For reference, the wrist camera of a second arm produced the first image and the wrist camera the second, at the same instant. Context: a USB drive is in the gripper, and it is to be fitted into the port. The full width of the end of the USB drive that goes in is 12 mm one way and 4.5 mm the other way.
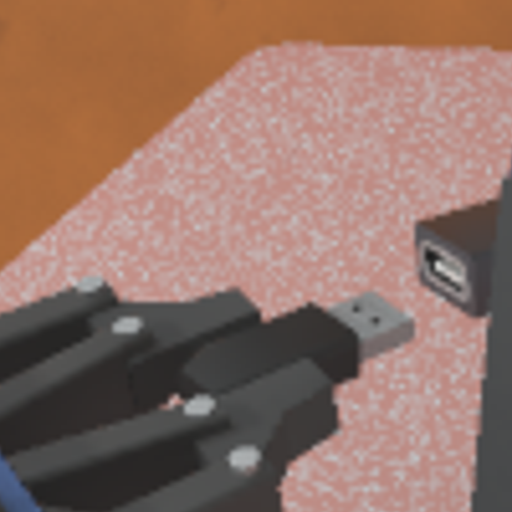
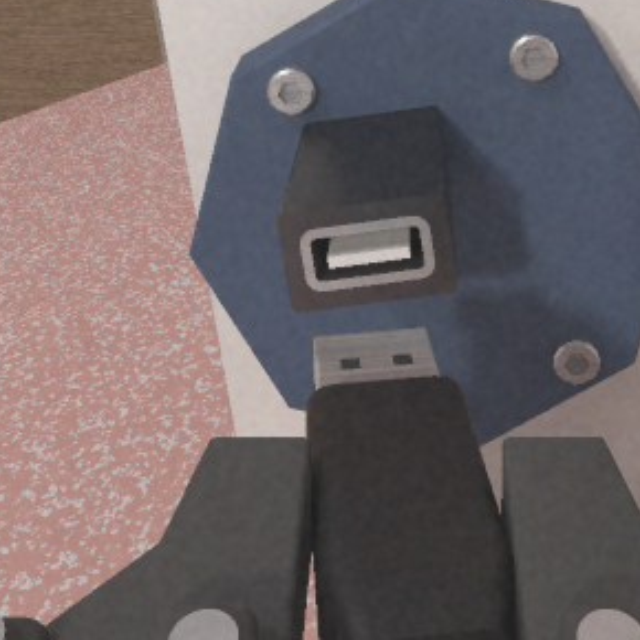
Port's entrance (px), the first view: (444, 270)
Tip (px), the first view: (392, 314)
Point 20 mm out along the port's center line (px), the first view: (342, 302)
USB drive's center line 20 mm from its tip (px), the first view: (297, 355)
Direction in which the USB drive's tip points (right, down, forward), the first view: [0.73, -0.32, 0.60]
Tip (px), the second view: (370, 350)
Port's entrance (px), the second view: (367, 253)
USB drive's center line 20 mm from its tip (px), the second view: (394, 481)
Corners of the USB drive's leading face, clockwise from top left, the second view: (313, 334), (426, 326), (426, 366), (314, 375)
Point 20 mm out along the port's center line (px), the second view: (357, 357)
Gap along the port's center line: 10.9 mm
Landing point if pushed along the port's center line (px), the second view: (374, 295)
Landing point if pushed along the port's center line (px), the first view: (447, 296)

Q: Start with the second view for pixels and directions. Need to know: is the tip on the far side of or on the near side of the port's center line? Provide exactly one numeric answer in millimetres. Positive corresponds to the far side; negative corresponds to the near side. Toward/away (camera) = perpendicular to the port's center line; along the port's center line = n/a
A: 5.0

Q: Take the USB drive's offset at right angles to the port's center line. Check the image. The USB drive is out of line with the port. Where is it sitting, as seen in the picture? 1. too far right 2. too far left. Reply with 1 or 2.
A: 1

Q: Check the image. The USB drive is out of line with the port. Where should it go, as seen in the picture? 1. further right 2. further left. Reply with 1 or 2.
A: 2

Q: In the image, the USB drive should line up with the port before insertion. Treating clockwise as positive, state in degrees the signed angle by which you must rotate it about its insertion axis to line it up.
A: -8.3°

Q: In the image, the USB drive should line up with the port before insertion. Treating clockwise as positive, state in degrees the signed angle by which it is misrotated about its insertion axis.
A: +8.3°

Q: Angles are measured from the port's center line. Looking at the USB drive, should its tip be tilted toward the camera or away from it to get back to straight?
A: toward

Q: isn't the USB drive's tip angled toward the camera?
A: no
